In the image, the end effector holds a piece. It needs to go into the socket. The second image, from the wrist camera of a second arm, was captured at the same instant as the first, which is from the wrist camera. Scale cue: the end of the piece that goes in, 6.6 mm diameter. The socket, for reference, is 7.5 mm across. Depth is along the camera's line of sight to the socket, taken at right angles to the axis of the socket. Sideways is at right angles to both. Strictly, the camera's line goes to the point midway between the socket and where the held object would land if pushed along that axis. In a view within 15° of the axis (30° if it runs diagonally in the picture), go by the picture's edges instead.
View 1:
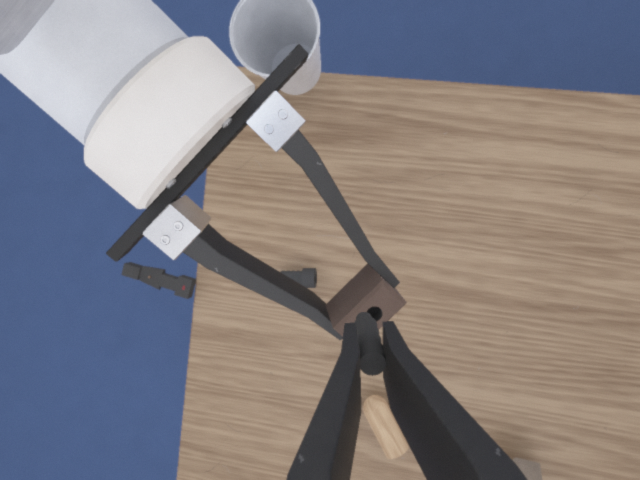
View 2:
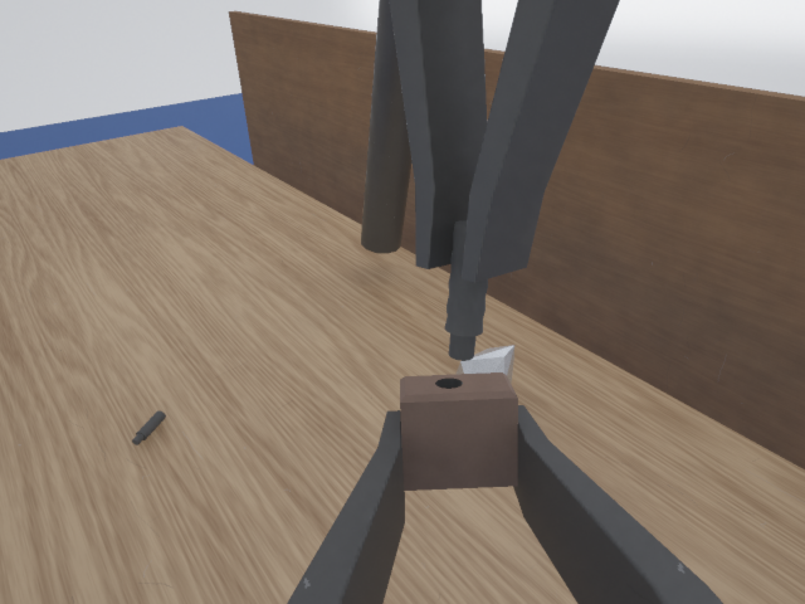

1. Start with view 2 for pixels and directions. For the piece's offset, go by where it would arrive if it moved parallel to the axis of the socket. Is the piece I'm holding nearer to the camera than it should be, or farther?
It's nearer than it should be.
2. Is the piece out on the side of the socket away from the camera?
No
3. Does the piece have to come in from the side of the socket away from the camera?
No
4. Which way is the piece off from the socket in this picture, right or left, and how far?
Right, 3.4 mm
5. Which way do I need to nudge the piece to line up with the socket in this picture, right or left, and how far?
Left, 3.4 mm
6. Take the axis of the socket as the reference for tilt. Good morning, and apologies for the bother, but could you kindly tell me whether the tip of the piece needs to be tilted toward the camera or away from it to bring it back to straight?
Toward
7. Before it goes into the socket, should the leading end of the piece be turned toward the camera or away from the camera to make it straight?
toward
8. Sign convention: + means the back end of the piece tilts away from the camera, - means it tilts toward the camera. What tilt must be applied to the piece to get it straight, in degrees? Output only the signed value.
+4
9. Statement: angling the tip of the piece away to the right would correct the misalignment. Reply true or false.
true
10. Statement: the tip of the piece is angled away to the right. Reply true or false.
false
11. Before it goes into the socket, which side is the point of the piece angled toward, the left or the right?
It's angled toward the left.
